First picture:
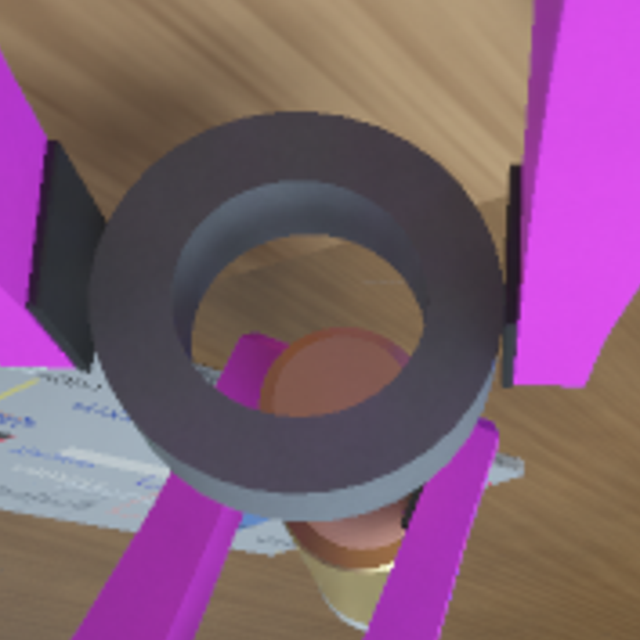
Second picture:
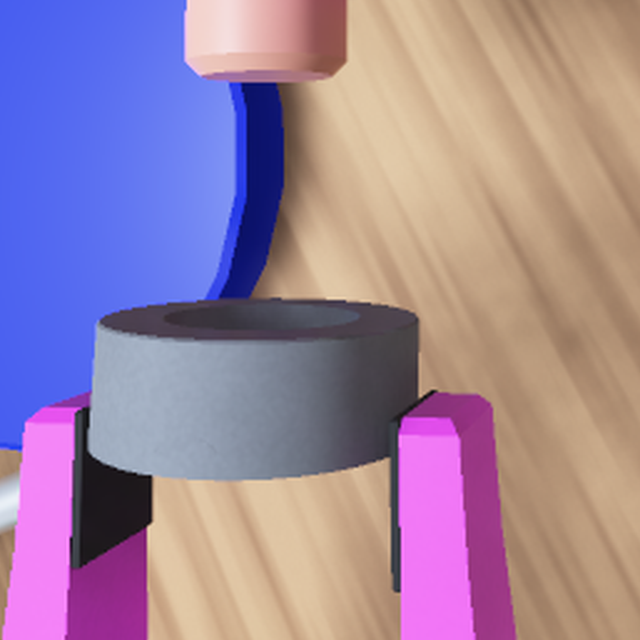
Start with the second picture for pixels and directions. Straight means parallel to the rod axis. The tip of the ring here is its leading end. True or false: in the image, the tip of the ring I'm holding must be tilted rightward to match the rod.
False
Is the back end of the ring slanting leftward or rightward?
It slants leftward.
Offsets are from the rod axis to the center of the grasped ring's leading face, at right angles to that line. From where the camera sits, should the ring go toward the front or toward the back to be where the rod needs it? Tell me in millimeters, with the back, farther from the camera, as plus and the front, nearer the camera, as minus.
+3 mm
